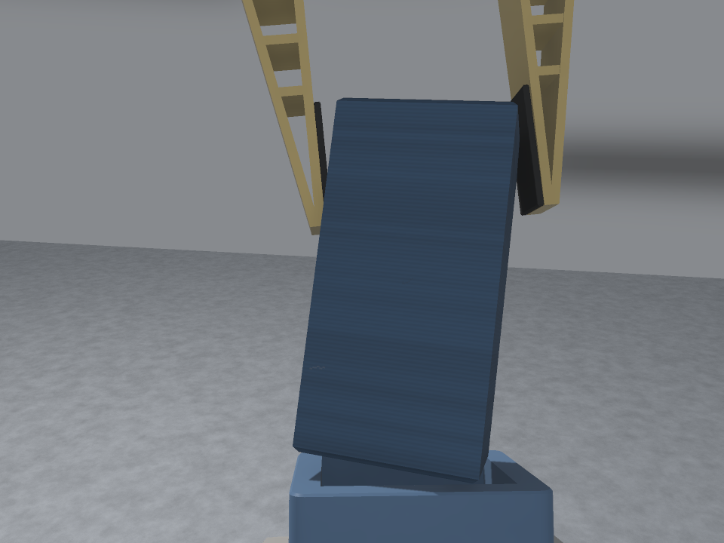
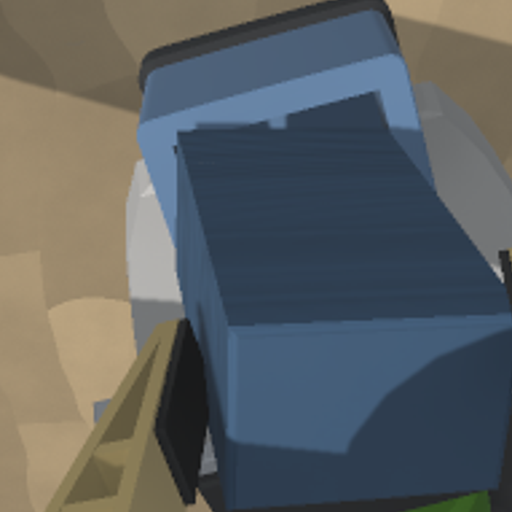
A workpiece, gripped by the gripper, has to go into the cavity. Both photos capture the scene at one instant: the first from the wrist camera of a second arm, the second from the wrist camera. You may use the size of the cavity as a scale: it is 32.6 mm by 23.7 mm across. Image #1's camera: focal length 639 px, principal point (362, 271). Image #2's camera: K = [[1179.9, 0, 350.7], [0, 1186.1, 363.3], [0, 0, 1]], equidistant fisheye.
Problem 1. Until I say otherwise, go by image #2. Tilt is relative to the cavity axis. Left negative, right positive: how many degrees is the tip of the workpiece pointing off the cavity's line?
-7°
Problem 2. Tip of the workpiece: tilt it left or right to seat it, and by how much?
Right by 7°
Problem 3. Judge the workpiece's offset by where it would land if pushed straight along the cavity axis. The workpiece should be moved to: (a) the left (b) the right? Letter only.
b
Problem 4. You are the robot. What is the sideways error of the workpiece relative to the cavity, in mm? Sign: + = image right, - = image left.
-2.7 mm
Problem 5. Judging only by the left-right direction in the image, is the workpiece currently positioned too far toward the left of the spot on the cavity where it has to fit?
Yes
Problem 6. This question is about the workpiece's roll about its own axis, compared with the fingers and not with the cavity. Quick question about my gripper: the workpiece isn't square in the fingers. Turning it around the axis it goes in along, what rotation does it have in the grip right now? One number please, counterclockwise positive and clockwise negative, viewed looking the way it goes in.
-18°
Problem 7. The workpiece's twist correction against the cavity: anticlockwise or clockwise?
The twist correction is anticlockwise.
